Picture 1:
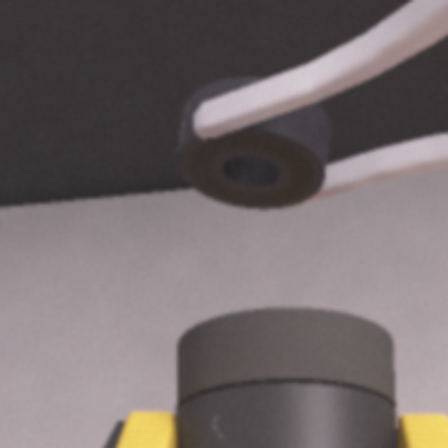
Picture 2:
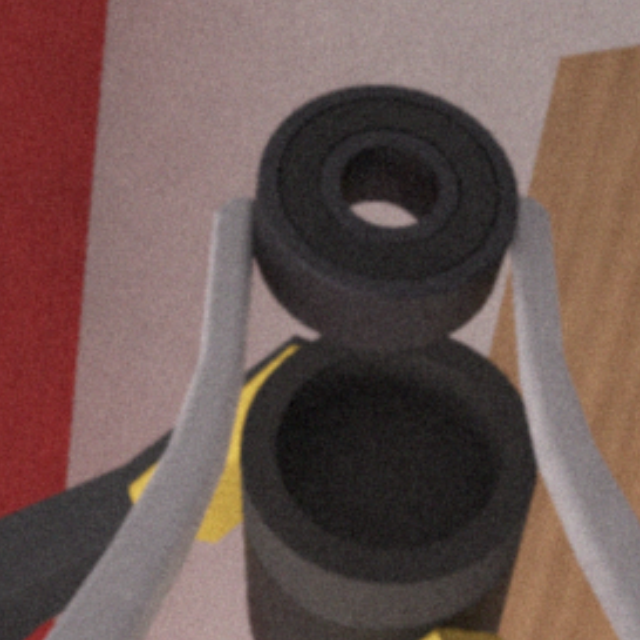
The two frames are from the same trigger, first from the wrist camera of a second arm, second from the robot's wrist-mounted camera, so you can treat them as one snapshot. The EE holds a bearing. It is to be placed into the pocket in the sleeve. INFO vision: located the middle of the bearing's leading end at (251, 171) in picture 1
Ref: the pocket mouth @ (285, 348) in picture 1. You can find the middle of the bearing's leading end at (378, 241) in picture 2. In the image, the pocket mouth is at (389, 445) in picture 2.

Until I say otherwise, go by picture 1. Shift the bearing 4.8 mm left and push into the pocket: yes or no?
No. That move goes the wrong way. Tilt the bearing's tail end 6° left, pivoting on its leading end. Shift the bearing 4.8 mm right. Then slide it straight in.
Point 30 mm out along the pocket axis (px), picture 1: (282, 162)
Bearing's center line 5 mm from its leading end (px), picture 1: (254, 143)
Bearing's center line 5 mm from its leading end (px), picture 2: (384, 209)
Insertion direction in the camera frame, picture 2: [-0.05, 0.63, 0.78]
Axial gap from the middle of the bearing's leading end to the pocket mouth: 28.2 mm
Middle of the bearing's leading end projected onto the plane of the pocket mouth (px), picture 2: (365, 410)
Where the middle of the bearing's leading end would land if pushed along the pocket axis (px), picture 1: (251, 347)
